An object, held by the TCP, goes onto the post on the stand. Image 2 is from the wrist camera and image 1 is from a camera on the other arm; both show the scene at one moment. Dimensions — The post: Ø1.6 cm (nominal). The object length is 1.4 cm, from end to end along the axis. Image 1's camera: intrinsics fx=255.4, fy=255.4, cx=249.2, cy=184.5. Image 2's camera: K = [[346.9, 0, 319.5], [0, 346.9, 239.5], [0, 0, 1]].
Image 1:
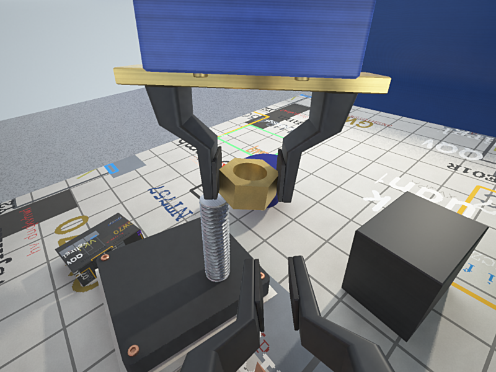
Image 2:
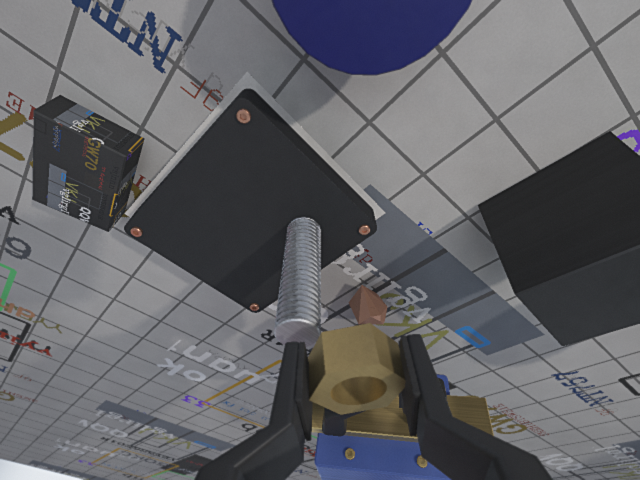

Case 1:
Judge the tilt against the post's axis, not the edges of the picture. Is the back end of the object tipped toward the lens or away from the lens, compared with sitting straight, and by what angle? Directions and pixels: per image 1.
Toward the lens, 2°
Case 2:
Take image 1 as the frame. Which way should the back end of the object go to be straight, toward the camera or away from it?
Away from the camera, by 2°.
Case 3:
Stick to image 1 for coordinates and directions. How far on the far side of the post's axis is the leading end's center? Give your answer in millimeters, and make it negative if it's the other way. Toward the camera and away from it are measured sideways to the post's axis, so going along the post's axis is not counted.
-5
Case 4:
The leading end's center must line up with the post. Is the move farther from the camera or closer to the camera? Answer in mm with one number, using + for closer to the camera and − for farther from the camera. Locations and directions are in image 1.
-5
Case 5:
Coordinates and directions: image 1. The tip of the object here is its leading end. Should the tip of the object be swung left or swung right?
It should be swung right.
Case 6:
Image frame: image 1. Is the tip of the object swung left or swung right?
It's swung left.
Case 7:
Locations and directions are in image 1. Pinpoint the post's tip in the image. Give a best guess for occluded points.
(214, 198)
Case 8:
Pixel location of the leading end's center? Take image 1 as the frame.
(247, 194)
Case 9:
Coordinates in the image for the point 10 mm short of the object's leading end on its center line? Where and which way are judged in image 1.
(249, 177)
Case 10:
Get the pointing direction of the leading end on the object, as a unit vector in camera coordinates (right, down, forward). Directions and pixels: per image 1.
[-0.11, 0.83, 0.55]
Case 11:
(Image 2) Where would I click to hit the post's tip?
(297, 334)
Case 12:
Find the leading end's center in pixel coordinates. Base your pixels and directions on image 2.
(351, 350)
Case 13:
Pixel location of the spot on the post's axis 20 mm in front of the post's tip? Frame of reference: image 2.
(293, 393)
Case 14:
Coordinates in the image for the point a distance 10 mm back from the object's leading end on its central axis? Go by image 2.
(356, 379)
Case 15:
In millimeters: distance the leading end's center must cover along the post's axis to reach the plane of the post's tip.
5 mm
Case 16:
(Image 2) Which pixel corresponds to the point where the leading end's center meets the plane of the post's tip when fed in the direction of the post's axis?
(350, 336)
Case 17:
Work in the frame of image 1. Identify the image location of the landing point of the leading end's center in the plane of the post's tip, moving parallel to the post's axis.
(246, 202)
